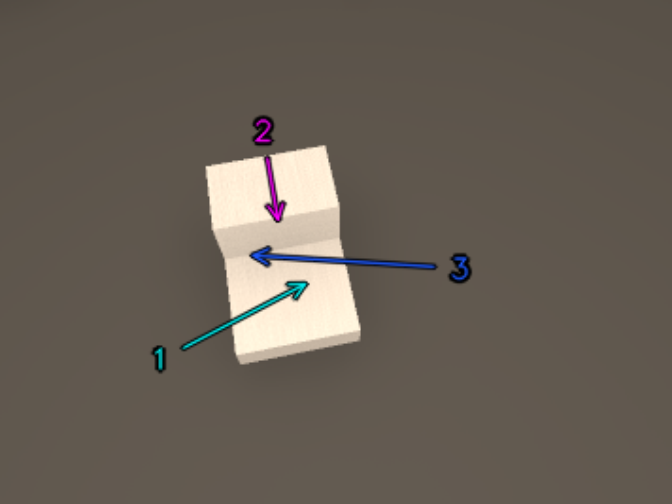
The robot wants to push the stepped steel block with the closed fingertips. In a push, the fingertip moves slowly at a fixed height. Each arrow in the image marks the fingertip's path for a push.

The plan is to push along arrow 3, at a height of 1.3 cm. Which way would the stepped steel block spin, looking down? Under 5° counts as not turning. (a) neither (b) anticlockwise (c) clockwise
c

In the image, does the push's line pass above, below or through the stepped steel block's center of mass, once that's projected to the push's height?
Below it

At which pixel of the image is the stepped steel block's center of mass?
(280, 238)

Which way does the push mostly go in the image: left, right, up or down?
left

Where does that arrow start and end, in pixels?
From (434, 266) to (253, 255)
